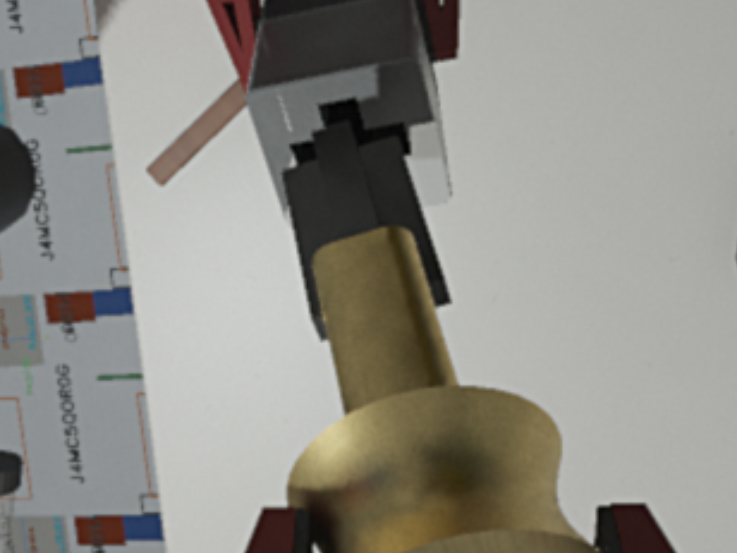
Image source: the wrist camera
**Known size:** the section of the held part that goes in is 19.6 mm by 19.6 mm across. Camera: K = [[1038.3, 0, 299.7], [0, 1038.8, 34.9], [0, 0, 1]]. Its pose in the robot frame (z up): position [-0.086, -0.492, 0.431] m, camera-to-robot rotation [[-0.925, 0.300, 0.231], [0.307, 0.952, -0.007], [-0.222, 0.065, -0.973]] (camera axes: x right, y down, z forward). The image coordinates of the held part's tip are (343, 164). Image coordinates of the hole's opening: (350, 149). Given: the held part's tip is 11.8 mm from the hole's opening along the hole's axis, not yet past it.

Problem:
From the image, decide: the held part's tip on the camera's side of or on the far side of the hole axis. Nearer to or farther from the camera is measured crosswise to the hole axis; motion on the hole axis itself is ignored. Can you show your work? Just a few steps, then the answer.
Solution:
Tip at (343, 164), hole at (350, 149)
Gap along the axis ≈ 11.8 mm
Pushed straight in, it lands at (344, 125)
Its miss has a component of 24.0 px towards the camera
Scale that way ≈ 4.87 px/mm
Offset = 24.0 / 4.87 = 4.9 mm
Answer: Camera's side

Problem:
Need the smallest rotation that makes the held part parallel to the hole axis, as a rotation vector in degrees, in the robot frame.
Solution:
[15, 6, -3]

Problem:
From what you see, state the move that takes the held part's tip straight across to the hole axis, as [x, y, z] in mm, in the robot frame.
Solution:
[0.7, 4.5, -2.2]

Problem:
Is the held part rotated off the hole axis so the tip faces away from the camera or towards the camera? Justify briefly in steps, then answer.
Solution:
If it were straight, the held part would be seen about 35° from end-on
It's seen about 47° from end-on
Its back end leans 47 - 35 = 12° away from the camera, so its tip points towards the camera
Answer: Towards

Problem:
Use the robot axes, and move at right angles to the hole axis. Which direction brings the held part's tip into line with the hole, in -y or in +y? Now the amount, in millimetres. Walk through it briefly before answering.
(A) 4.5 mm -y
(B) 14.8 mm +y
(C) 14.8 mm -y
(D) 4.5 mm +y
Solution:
Move right ≈ 1.2 mm, along [-0.93, 0.32, -0.18]
Move away from the camera ≈ 4.9 mm, along [0.37, 0.84, -0.39]
y: 1.2 × 0.32 + 4.9 × 0.84 = 4.5 mm
Answer: D

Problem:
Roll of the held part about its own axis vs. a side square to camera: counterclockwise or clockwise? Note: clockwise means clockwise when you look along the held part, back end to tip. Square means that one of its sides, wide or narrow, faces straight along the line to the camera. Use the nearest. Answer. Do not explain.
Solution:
Counterclockwise

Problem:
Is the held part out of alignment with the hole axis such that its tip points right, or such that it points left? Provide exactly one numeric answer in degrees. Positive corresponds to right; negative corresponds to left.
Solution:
-12

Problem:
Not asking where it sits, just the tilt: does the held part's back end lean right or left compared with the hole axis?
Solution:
Right

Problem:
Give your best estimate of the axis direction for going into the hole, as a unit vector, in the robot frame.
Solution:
[0.02, -0.43, -0.90]
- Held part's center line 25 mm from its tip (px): (376, 289)
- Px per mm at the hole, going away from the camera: 4.8
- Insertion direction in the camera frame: [0.05, -0.46, 0.89]
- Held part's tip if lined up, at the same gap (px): (350, 189)
